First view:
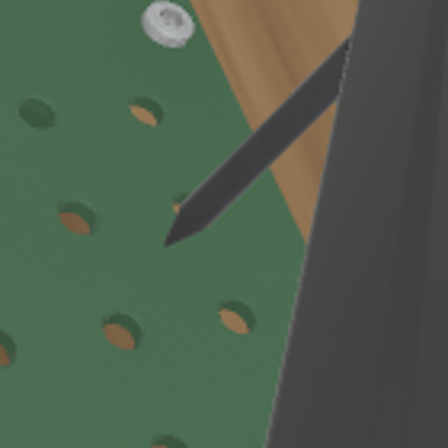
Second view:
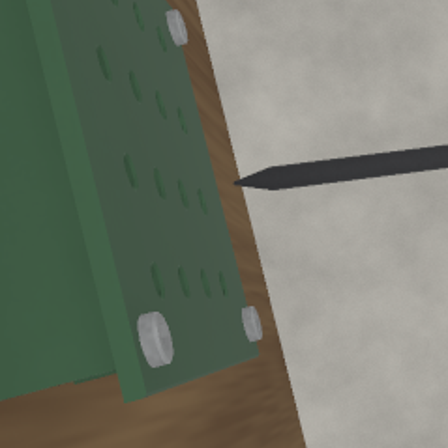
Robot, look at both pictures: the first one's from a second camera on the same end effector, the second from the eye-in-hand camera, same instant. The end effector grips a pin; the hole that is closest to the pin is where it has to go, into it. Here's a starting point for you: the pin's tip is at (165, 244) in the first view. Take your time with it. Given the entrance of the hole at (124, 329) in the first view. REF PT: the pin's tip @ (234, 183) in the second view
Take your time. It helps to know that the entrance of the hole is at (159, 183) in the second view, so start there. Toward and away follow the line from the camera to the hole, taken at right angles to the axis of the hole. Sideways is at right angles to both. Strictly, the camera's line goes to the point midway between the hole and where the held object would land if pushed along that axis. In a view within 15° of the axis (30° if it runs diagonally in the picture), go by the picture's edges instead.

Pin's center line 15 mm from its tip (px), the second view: (348, 168)
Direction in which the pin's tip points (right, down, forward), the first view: [-0.62, 0.64, 0.45]
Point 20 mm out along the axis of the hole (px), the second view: (316, 146)
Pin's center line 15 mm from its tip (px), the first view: (258, 152)
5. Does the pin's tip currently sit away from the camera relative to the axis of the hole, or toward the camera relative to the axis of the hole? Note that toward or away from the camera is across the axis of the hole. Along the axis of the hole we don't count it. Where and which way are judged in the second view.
Away
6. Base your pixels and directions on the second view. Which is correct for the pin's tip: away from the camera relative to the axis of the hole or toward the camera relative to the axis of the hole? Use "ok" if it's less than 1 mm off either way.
Away
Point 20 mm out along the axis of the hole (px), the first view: (218, 199)
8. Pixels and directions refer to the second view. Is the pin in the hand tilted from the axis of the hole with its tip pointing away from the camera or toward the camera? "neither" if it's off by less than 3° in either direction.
Away
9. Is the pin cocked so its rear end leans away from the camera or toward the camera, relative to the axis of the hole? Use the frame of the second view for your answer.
Toward
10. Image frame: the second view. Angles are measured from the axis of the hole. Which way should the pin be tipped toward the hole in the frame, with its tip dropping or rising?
dropping
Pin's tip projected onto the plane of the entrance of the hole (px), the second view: (169, 199)
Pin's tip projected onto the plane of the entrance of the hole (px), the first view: (128, 296)
